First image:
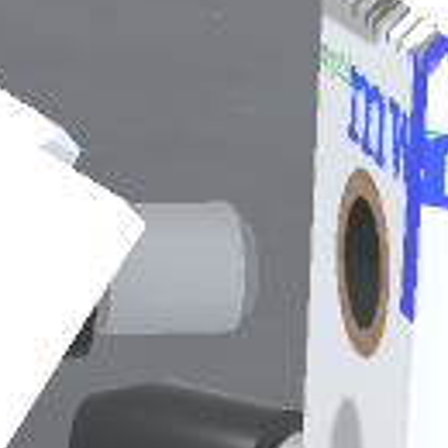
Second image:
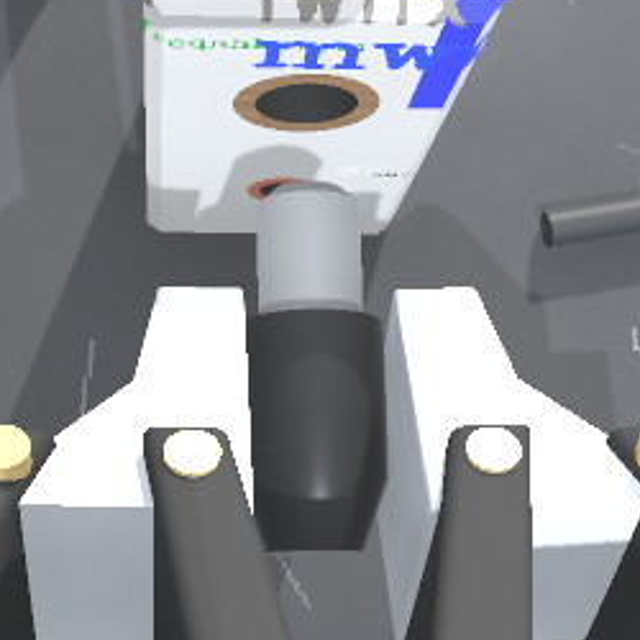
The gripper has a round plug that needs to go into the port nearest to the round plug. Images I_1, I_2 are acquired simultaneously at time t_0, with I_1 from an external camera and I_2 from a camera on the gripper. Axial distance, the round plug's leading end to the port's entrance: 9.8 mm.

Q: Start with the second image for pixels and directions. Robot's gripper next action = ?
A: It's lined up and straight, so push it straight in.
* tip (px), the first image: [246, 266]
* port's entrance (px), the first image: [362, 263]
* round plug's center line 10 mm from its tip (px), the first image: [126, 269]
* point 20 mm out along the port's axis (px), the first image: [123, 268]
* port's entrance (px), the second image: [306, 104]
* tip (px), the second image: [308, 192]
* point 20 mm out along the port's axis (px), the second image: [310, 289]
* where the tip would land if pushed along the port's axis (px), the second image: [305, 104]
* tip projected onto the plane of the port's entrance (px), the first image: [362, 264]
